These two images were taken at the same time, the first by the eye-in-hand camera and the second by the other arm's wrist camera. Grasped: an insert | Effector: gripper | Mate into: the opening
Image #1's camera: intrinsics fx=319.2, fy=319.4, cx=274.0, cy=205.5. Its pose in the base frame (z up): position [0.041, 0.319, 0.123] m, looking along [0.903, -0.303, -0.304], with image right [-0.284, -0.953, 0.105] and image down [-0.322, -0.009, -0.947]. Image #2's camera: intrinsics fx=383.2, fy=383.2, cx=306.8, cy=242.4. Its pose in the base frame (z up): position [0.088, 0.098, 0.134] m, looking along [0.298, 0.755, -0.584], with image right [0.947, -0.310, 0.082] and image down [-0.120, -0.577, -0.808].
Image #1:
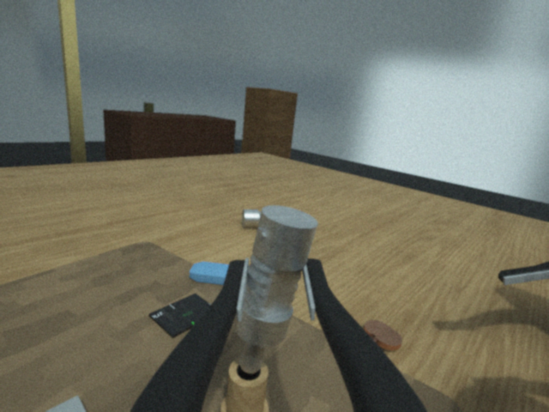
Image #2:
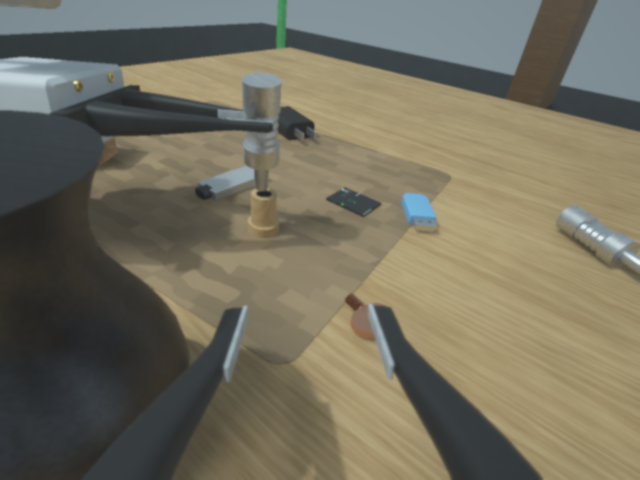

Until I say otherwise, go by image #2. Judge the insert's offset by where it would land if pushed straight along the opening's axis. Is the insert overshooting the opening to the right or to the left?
left
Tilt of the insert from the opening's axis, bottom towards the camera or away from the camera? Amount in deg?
Away, 7°
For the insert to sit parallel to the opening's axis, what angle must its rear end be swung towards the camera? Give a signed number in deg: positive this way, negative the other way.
-7
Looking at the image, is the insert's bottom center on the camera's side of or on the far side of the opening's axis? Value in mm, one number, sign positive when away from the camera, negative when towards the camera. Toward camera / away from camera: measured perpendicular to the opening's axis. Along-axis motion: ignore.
-0.1
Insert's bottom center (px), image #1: (249, 365)
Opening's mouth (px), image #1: (248, 370)
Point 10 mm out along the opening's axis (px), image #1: (250, 349)
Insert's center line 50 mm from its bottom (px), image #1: (281, 246)
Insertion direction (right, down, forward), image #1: [-0.11, 0.95, 0.30]
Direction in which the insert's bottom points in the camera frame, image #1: [-0.23, 0.93, 0.30]
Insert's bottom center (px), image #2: (261, 187)
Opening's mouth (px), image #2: (263, 193)
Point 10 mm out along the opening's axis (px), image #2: (264, 178)
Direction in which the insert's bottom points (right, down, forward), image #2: [-0.09, 0.73, 0.68]
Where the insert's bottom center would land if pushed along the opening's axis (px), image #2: (261, 193)
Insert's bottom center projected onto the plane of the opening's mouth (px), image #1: (248, 374)
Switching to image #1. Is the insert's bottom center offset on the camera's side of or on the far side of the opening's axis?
Camera's side
